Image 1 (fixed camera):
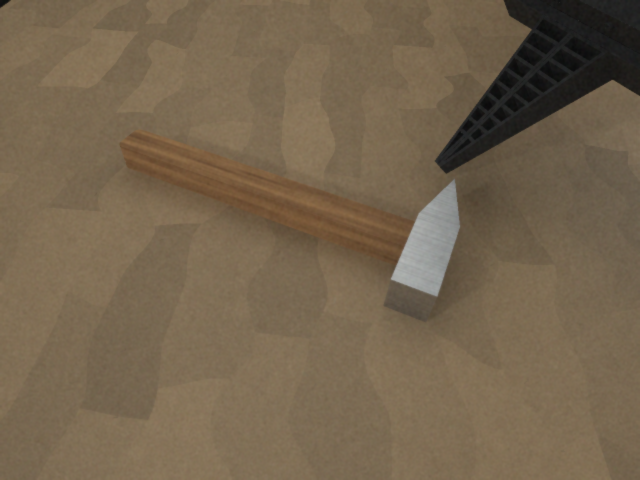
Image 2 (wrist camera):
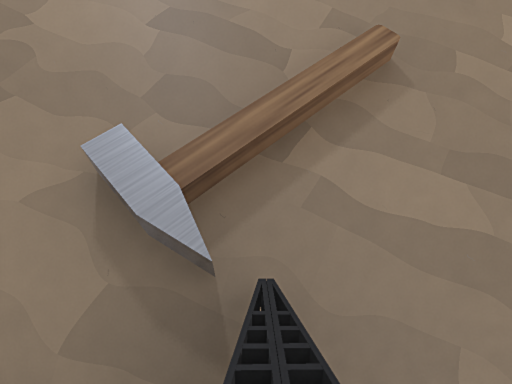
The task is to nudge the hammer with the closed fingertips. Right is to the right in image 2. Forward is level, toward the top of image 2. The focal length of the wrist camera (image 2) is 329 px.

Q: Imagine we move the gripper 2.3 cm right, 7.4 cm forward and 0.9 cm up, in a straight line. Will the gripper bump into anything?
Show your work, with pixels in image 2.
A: Path of the gripper's tip: (265, 289) to (312, 128)
Height above the table: 1.0 cm to 2.0 cm
Nothing is in the way.
Answer: No.

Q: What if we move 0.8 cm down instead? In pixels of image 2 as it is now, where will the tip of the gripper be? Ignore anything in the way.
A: (264, 294)
